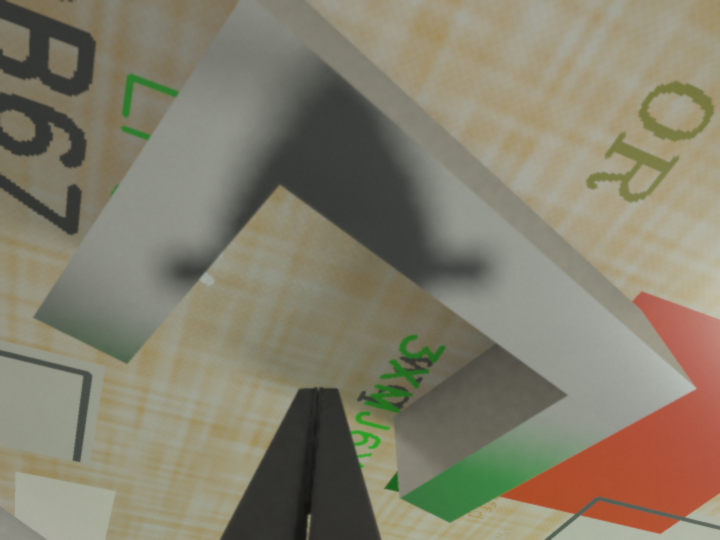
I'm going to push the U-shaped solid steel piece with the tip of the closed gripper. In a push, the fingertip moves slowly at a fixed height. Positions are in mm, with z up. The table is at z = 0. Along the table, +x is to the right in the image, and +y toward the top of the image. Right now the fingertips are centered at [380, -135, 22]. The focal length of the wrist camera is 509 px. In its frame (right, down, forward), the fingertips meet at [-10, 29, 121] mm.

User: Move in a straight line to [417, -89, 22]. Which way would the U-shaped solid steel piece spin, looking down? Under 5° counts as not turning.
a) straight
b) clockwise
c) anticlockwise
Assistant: a

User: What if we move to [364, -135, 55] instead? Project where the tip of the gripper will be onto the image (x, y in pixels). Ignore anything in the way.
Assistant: [224, 532]

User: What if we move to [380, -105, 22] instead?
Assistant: [312, 296]

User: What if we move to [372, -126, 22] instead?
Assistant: [284, 368]

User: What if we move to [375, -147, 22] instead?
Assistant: [303, 426]

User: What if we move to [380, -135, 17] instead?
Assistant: [320, 376]
